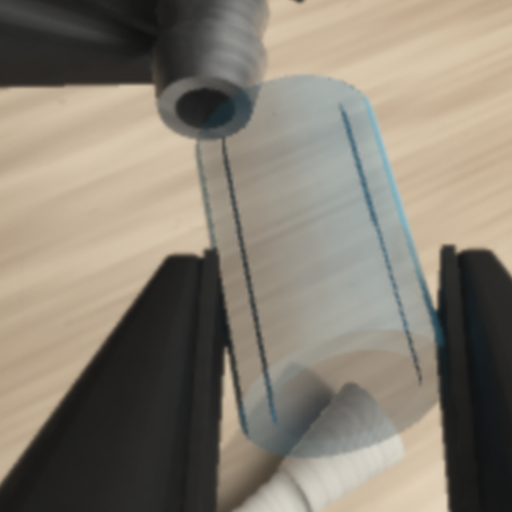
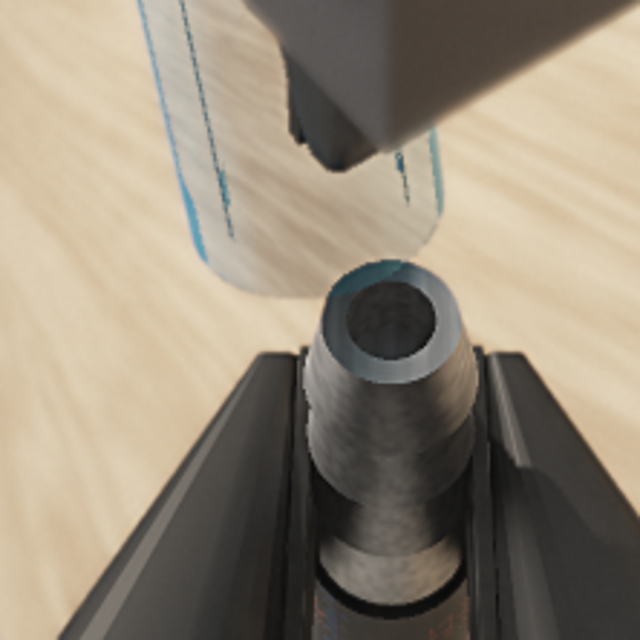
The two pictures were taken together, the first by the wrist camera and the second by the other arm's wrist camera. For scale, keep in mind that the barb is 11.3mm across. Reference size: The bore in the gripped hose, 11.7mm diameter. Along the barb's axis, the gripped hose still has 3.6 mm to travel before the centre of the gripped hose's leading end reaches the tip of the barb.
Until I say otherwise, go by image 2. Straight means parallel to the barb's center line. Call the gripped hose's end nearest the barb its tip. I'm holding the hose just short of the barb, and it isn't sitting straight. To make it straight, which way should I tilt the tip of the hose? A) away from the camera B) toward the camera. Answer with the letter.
A
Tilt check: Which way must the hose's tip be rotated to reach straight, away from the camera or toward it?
The tip must be rotated 10° away from the camera.
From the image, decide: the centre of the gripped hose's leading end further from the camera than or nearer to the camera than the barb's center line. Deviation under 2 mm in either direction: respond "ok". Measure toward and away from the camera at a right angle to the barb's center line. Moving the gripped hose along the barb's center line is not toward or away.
Further
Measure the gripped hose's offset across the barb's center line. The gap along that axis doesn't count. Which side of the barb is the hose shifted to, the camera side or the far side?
The far side, 6.1 mm.
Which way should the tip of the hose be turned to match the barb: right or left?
Left
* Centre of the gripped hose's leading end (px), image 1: (285, 136)
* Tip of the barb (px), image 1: (205, 108)
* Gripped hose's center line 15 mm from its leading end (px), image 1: (319, 279)
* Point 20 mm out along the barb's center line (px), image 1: (188, 300)
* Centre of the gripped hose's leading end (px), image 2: (317, 205)
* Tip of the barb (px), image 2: (391, 319)
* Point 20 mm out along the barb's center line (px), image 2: (391, 104)
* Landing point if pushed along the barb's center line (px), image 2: (319, 239)
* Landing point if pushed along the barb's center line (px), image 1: (286, 106)
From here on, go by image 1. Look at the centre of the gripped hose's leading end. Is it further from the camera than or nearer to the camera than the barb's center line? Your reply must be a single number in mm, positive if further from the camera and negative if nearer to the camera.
-0.8
